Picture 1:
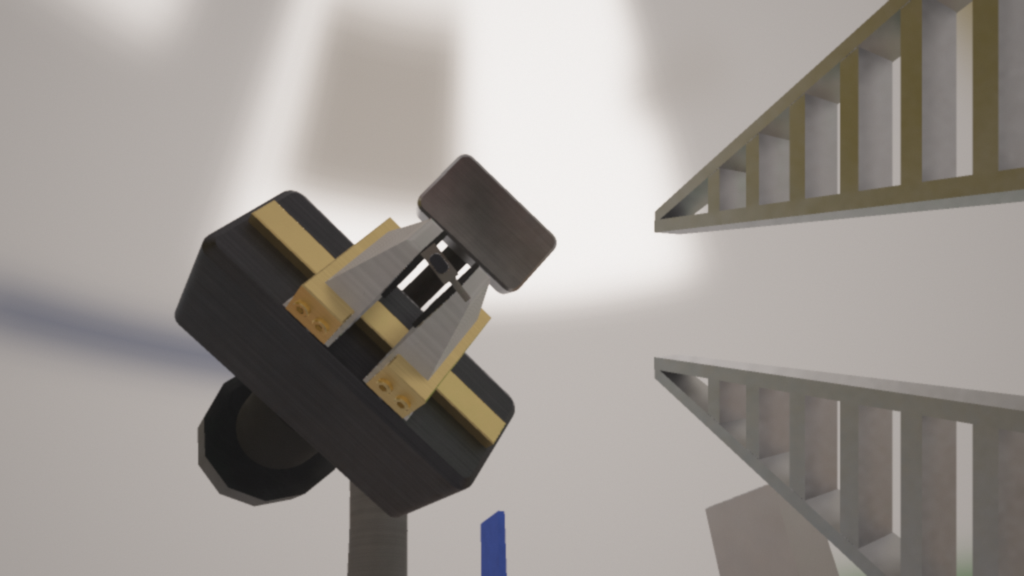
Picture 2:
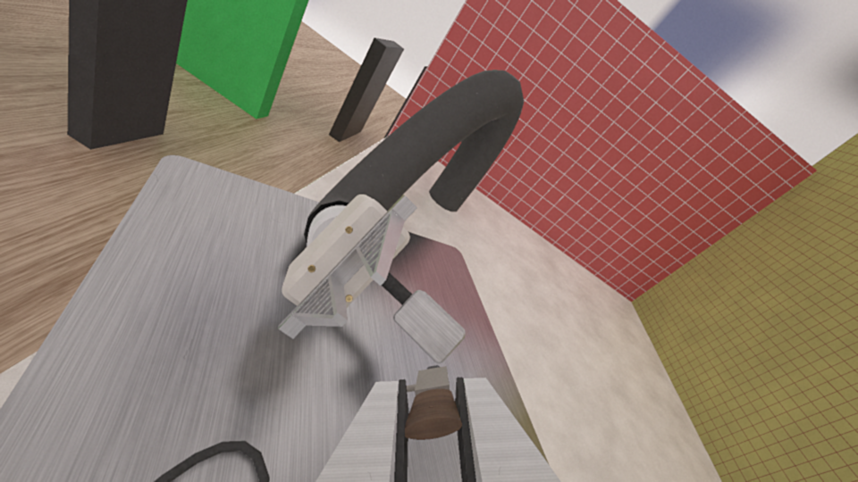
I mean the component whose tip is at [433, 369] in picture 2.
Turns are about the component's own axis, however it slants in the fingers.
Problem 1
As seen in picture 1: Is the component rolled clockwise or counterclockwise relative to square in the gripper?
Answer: clockwise
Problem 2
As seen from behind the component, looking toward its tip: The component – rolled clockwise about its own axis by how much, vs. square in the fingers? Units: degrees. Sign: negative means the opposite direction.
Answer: -7.3
